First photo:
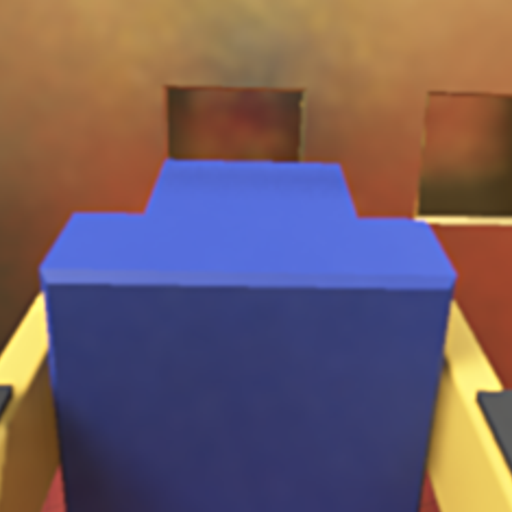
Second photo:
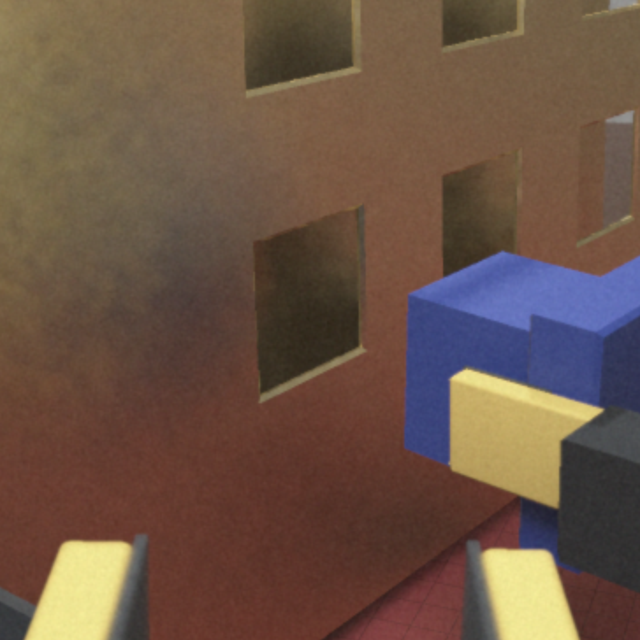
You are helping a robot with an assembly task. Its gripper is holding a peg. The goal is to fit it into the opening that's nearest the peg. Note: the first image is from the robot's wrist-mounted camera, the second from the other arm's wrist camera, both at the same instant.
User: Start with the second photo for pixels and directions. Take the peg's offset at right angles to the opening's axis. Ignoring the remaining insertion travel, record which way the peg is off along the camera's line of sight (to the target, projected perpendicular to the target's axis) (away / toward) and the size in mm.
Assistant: Away, 6.1 mm
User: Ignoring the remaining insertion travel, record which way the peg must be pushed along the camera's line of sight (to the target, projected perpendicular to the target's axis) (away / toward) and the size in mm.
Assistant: Toward, 6.1 mm
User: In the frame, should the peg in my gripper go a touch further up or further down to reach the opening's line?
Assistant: up
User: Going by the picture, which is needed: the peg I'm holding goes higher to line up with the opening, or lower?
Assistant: higher
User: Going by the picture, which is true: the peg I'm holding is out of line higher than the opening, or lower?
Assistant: lower
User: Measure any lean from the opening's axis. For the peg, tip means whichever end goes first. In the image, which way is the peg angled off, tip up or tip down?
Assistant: Tip up
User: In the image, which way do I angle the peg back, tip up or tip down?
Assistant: Tip down
